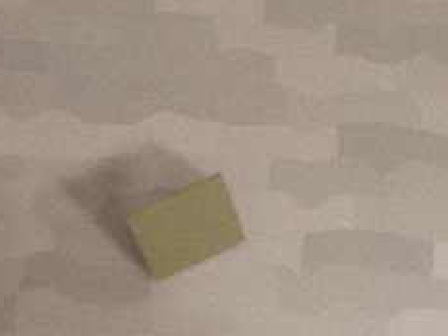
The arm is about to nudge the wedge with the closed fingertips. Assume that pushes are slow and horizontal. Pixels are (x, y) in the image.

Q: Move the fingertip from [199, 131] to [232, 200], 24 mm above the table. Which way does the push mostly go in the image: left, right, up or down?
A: down

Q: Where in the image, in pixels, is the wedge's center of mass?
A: [183, 221]

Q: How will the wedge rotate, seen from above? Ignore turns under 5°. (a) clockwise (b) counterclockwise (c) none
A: a
